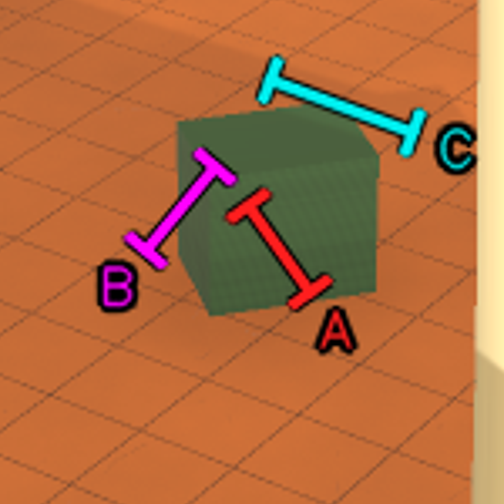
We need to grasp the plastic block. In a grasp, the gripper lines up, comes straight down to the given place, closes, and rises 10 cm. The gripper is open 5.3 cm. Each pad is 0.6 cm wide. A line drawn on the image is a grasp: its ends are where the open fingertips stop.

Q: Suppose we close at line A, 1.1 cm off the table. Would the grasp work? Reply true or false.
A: true
